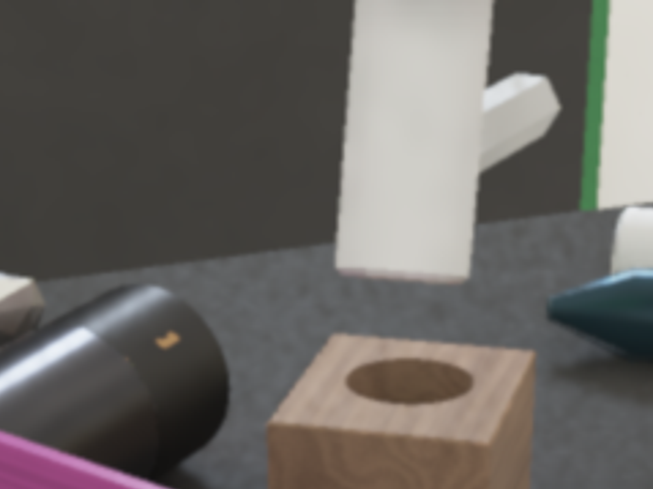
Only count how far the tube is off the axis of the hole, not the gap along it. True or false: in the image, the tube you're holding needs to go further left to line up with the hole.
False

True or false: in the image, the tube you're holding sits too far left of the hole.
True

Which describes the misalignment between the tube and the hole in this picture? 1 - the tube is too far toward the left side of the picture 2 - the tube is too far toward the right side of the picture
1

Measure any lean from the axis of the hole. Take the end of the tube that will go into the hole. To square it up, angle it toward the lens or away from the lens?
Away from the lens

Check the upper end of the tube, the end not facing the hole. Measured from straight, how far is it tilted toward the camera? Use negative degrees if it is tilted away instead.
-20°

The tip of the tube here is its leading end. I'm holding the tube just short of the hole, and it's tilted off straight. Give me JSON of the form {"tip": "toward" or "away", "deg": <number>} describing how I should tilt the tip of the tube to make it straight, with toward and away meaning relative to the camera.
{"tip": "away", "deg": 20}

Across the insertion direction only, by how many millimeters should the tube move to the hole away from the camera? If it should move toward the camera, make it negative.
+9.2 mm

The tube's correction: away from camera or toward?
Away from the camera.

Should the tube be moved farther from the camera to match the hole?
Yes

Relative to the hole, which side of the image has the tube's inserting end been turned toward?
Left
